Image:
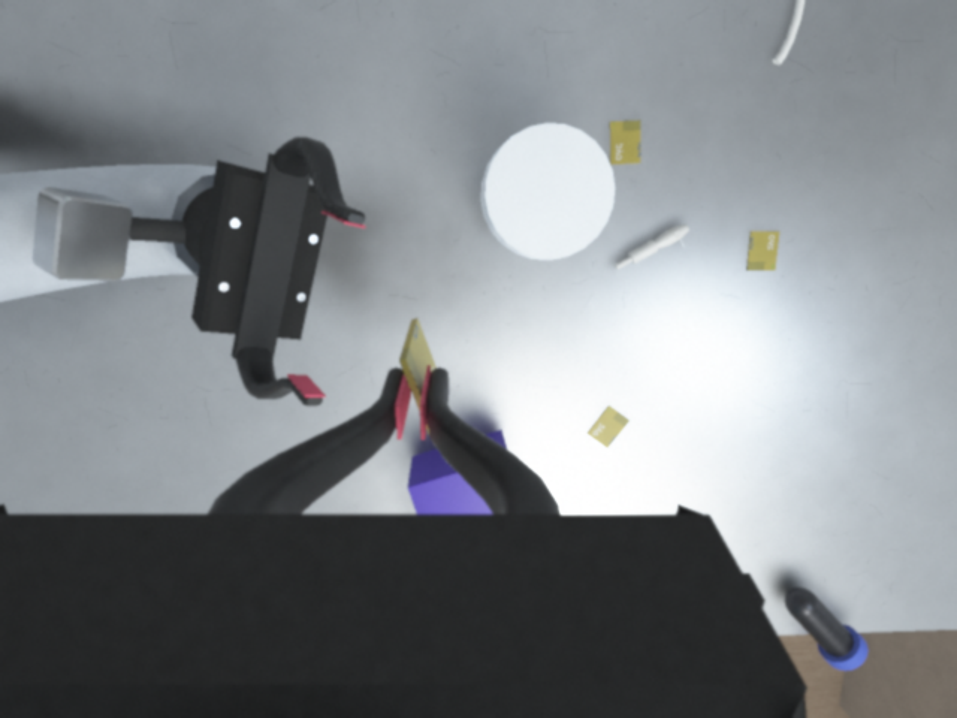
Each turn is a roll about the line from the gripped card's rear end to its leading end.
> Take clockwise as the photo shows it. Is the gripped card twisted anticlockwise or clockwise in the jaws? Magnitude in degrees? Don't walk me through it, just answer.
17 degrees anticlockwise
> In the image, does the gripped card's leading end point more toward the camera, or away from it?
Away
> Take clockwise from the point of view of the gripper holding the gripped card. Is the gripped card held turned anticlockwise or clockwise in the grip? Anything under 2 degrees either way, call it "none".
Anticlockwise
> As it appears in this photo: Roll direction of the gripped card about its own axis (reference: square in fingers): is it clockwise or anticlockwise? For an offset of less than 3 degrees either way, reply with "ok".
Anticlockwise
